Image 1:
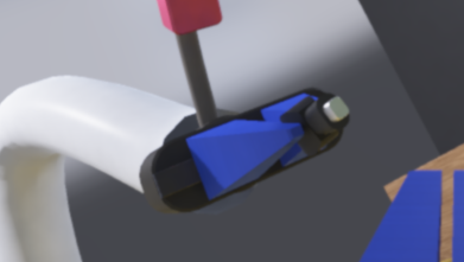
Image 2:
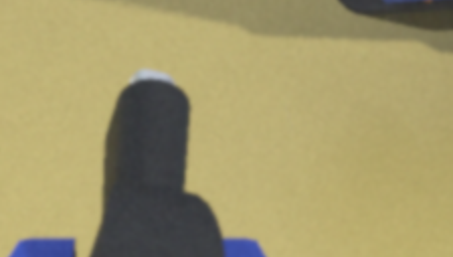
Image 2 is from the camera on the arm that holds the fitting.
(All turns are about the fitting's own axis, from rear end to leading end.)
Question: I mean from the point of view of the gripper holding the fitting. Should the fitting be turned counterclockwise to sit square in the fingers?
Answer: Yes
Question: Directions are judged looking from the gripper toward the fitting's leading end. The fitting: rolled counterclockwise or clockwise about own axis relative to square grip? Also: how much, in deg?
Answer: Clockwise, 15°
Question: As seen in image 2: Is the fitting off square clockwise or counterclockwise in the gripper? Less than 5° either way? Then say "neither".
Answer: Clockwise
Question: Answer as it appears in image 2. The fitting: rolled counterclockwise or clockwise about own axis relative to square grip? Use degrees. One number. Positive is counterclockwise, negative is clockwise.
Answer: -15
